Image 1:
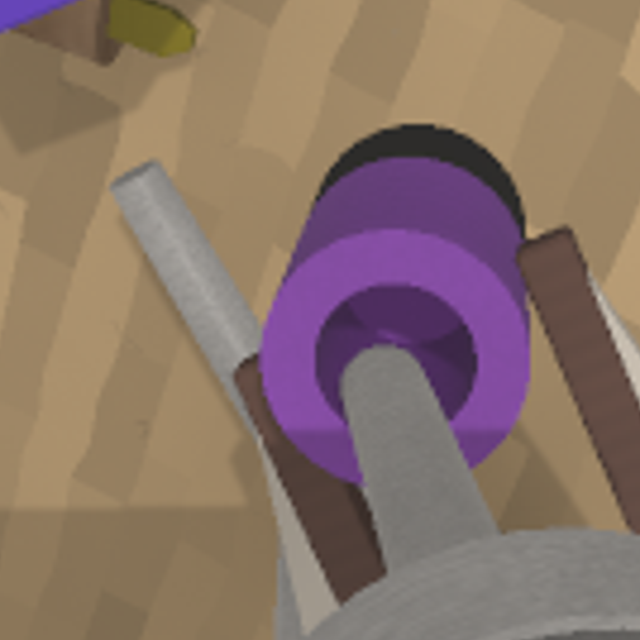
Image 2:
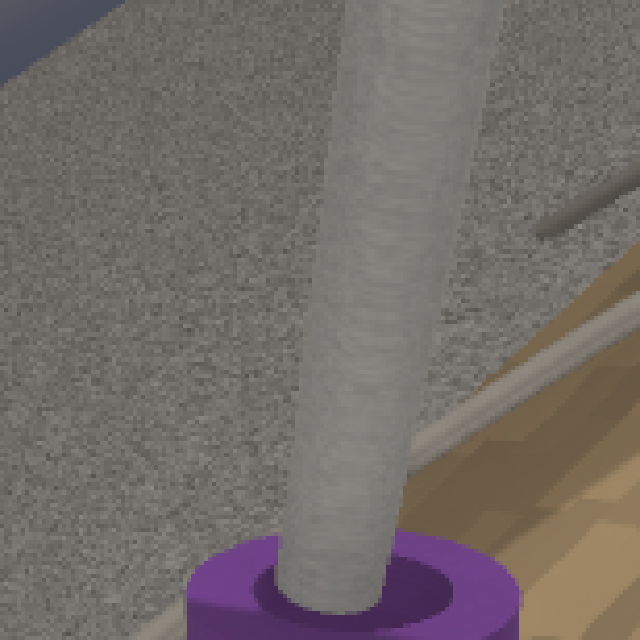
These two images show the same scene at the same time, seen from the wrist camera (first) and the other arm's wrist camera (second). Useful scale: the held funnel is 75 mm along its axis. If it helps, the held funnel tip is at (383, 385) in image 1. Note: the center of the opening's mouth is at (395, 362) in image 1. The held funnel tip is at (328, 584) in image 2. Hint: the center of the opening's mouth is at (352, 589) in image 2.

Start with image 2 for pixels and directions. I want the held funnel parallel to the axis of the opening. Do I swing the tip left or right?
Right
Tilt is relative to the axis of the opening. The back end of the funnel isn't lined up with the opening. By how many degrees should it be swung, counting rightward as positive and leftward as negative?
-8°
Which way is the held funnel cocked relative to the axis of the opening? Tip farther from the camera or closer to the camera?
Farther
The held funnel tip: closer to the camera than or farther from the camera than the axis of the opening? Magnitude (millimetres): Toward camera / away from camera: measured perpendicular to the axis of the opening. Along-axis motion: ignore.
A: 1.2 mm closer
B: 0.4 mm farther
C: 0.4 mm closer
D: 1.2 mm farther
A
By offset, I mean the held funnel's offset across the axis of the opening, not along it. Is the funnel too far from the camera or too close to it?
Too close to the camera, by 1.2 mm.
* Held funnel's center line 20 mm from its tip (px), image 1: (419, 485)
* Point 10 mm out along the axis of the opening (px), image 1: (389, 397)
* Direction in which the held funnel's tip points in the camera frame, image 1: [-0.22, -0.44, 0.87]
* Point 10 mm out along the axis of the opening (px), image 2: (354, 443)
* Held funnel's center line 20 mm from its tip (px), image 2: (376, 299)
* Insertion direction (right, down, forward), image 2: [0.00, 0.89, 0.45]
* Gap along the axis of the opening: 0.9 mm
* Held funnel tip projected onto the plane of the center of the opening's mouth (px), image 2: (328, 596)
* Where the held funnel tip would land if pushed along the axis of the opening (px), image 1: (383, 382)
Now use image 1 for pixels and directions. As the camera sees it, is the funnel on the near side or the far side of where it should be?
the far side
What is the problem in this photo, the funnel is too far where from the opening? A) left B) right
A
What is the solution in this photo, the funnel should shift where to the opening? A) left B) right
B
